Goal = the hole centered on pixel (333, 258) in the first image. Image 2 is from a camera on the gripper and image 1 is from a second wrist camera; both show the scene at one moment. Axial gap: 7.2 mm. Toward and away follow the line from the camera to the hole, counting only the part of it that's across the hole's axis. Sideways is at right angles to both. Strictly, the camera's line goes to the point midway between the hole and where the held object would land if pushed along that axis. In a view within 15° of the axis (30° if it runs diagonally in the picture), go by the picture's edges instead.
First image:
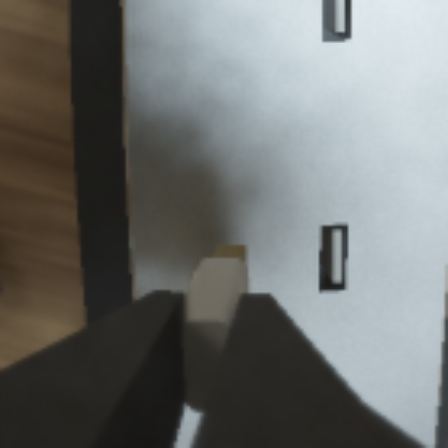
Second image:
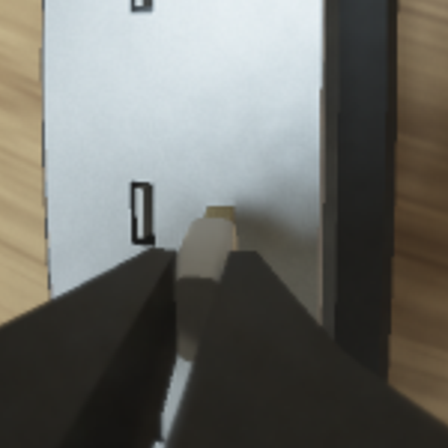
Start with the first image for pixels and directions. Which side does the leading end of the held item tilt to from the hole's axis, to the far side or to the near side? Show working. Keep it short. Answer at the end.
Leading end at (232, 280)
30 mm back along its center line: (208, 364)
If it were straight, that would be at (268, 376)
The difference has a component of 33.5 px to the near side
At about 7.05 px/mm, that's 33.5 / 7.05 = 4.8 mm
Its back end leans asin(4.8 / 30) = 9° that way, so its leading end points to the far side
Answer: Far side

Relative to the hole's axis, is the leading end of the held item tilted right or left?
Right

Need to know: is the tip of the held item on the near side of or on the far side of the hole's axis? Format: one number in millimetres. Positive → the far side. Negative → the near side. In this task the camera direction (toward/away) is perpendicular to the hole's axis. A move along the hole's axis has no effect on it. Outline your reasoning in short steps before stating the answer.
The first image: leading end at (232, 280), hole at (333, 258)
The second image: leading end at (221, 239), hole at (142, 214)
Let g be the gap along the axis, d the offset away from the first image's camera, and s the offset to the right in the first image
s ≈ -15.9 mm
In the first image it looks -5.9 mm out along the axis: 0.45 g + 0.88 d + 0.11 s = -5.9
In the second image it looks -9.5 mm out along the axis: 0.49 g - 0.1 d + 0.87 s = -9.5
Solving: g = 7.1 mm, d = -8.4 mm
Answer: -8.4

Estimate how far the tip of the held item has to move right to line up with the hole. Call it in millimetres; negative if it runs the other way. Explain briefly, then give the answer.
Leading end at (232, 280), hole at (333, 258)
Gap along the axis ≈ 7.2 mm
Pushed straight in, it lands at (226, 262)
Its miss has a component of 96.5 px left
Scale that way ≈ 6.06 px/mm
Offset = 96.5 / 6.06 = 15.9 mm
Answer: +15.9

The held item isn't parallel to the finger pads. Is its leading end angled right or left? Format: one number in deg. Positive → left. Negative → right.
0
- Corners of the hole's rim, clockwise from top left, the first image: (320, 225), (347, 223), (346, 290), (319, 292)
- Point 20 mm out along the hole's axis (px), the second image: (89, 242)
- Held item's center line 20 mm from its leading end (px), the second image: (208, 287)
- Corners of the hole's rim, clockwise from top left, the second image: (130, 180), (153, 183), (154, 247), (131, 244)
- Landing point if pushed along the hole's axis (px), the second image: (235, 228)

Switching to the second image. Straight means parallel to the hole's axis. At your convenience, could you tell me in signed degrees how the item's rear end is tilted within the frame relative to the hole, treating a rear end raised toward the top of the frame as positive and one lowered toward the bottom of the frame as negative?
-4°

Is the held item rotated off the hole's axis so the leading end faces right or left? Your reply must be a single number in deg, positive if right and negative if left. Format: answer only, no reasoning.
-14
